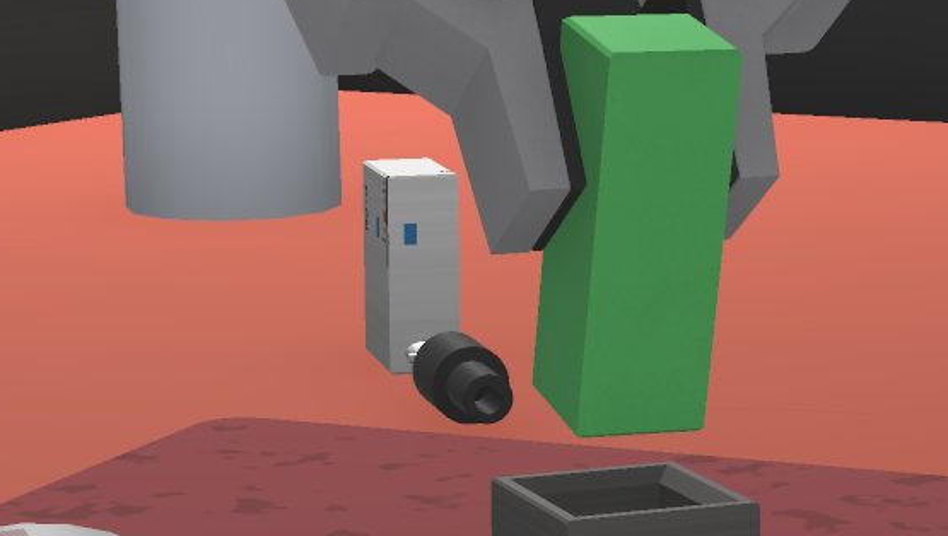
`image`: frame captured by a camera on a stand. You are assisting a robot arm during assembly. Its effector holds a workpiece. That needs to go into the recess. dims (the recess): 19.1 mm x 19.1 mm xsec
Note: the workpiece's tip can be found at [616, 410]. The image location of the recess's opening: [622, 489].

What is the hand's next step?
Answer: Tilt the workpiece's tail end 5 degrees to the left and 11 degrees further from the camera, pivoting on its tip. Roll it 2 degrees anticlockwise, as seen from its tail end. Shift the workpiece 1 mm to the right and 2 mm nearer to the camera. Then push it straight in.

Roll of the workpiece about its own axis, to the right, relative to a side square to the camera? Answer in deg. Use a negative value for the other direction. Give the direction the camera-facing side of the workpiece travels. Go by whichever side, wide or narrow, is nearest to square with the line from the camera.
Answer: 23

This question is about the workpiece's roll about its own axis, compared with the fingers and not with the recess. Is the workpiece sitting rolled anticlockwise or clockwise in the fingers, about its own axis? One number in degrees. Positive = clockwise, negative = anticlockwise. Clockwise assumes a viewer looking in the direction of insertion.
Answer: -1
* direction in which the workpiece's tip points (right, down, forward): [-0.05, 0.93, 0.36]
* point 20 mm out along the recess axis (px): [622, 340]
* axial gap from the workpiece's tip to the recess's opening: 10 mm
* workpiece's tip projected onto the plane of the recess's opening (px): [616, 486]
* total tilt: 12 degrees
